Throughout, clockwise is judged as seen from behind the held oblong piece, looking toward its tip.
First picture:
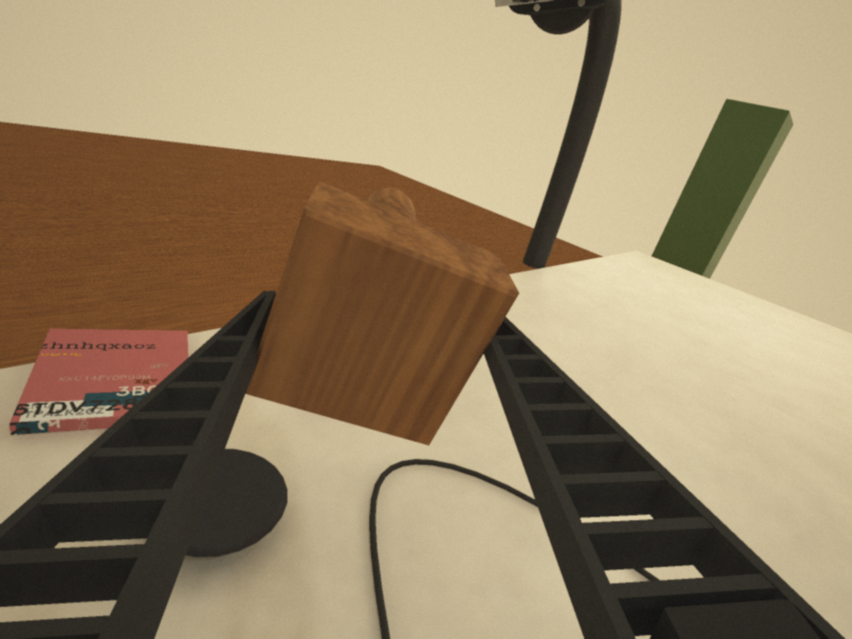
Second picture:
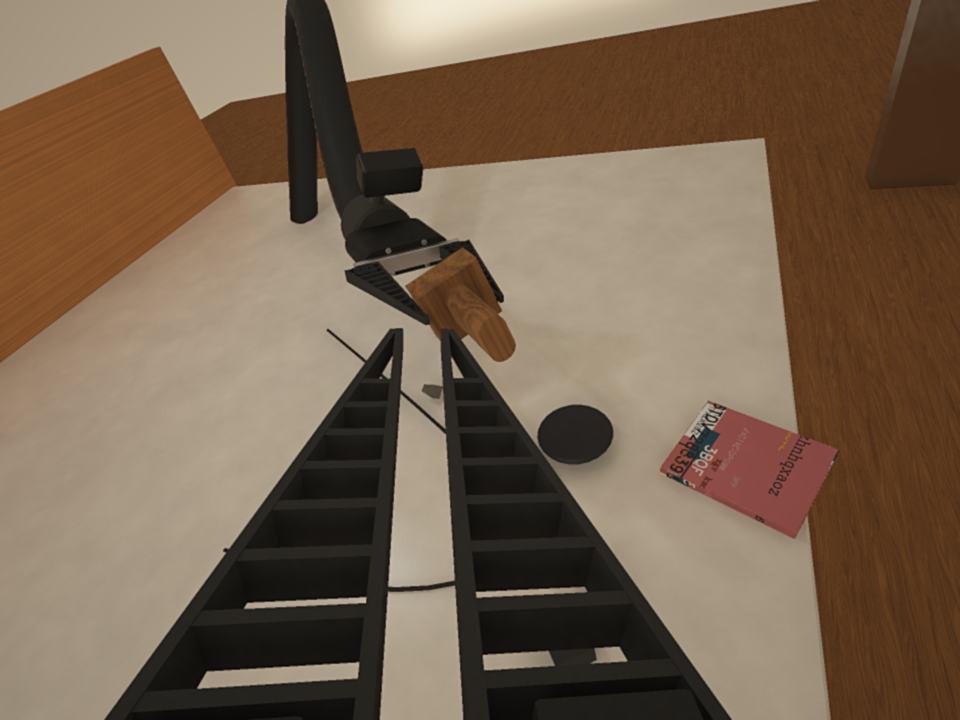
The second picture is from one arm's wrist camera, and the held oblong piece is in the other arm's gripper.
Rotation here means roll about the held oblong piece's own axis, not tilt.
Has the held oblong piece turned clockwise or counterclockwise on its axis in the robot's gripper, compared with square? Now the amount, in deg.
Clockwise, 21 degrees
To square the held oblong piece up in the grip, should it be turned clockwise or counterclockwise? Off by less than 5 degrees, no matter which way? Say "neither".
Counterclockwise
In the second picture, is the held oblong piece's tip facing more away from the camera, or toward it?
Toward
